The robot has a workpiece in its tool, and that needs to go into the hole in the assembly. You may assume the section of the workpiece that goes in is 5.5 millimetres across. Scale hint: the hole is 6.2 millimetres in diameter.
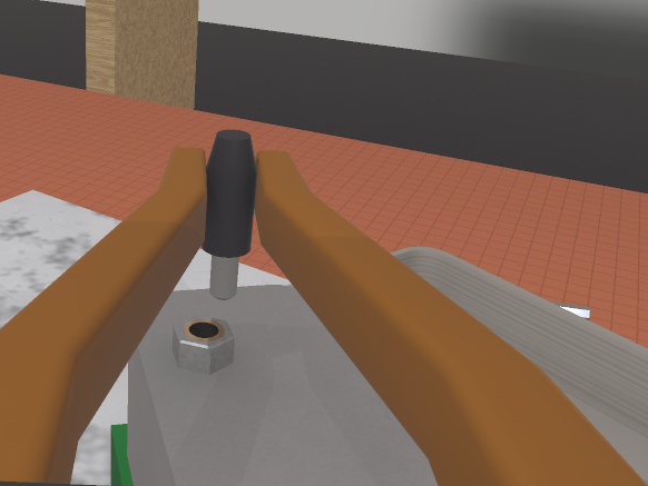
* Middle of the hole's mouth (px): [203, 330]
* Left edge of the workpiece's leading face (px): [213, 294]
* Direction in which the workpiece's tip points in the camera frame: [-0.03, 0.91, 0.41]
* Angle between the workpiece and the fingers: 90 degrees
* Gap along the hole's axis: 8.4 mm
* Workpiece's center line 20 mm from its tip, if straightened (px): [228, 204]
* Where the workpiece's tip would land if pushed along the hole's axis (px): [220, 330]
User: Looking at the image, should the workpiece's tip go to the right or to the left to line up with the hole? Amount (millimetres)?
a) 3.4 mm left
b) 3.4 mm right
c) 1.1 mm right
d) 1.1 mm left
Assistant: a
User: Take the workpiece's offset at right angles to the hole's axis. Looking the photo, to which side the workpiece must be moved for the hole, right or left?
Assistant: Left
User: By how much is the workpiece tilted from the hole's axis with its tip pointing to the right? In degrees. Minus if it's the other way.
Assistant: 0
